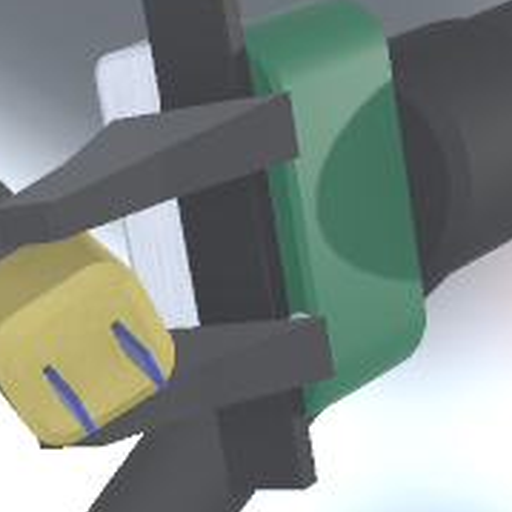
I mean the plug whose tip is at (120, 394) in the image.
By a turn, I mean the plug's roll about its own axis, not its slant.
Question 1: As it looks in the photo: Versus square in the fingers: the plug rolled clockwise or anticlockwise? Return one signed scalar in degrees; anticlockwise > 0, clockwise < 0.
19
